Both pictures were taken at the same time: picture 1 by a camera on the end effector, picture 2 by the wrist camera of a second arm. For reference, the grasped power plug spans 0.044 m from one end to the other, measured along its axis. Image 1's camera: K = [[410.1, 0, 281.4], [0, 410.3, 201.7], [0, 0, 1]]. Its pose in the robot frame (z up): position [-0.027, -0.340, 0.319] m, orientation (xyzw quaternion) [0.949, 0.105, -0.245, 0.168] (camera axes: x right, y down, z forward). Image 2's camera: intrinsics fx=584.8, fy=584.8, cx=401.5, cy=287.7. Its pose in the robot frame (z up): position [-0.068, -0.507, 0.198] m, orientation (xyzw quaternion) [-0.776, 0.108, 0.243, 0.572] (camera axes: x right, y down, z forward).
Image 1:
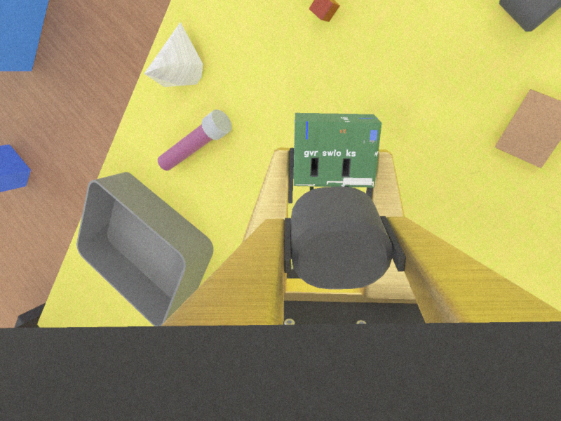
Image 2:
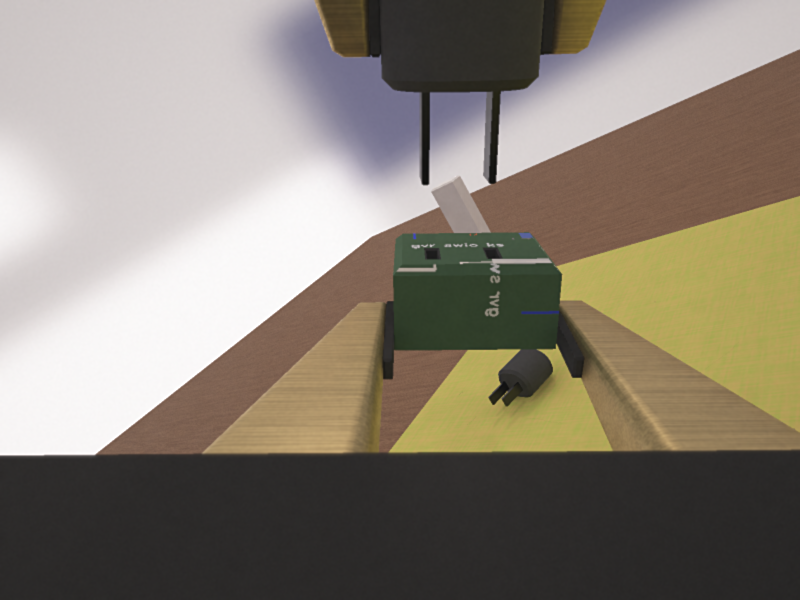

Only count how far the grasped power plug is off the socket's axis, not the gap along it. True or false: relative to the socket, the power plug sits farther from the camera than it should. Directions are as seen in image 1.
True

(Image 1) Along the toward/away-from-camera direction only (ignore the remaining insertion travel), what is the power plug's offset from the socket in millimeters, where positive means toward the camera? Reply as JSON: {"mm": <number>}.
{"mm": -4}

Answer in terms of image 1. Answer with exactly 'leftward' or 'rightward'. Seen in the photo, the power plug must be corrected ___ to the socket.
rightward

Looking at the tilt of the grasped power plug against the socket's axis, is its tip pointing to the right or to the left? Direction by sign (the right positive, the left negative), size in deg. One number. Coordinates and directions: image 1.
1

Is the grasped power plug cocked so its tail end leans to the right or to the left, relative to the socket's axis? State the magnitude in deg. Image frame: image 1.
1° left

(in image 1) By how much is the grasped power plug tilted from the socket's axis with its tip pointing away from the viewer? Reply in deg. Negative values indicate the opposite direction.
-2

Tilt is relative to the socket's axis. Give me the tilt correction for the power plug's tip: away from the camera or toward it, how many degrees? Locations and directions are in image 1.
Away from the camera, 2°
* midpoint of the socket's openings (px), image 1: (330, 167)
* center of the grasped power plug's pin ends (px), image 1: (328, 193)
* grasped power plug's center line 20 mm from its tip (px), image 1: (333, 219)
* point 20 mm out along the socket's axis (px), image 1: (335, 185)
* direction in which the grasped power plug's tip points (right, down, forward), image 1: [0.02, -0.44, 0.90]
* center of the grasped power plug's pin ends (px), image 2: (457, 181)
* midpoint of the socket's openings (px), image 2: (462, 253)
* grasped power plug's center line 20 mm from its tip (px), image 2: (459, 72)
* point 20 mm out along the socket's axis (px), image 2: (464, 157)
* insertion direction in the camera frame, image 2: [0.01, 0.94, 0.35]
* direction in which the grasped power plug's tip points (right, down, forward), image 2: [0.01, 0.92, 0.39]
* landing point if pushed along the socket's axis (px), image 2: (455, 260)
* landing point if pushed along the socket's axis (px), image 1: (325, 178)
